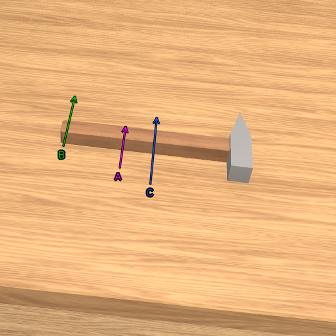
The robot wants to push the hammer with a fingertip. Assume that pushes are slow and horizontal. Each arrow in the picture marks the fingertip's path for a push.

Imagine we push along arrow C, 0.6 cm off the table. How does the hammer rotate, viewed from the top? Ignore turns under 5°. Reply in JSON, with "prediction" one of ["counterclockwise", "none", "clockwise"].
{"prediction": "clockwise"}

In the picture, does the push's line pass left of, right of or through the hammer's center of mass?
Left of it

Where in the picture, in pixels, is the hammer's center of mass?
[227, 150]

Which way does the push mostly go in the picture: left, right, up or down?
up
